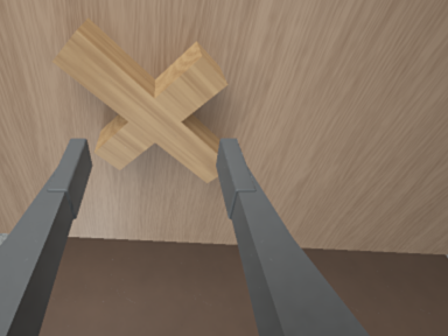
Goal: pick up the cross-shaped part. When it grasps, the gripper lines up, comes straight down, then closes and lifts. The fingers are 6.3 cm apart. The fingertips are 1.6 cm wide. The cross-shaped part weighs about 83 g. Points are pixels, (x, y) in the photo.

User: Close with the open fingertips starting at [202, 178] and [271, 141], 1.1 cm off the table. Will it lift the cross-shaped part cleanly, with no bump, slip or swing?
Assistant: No.
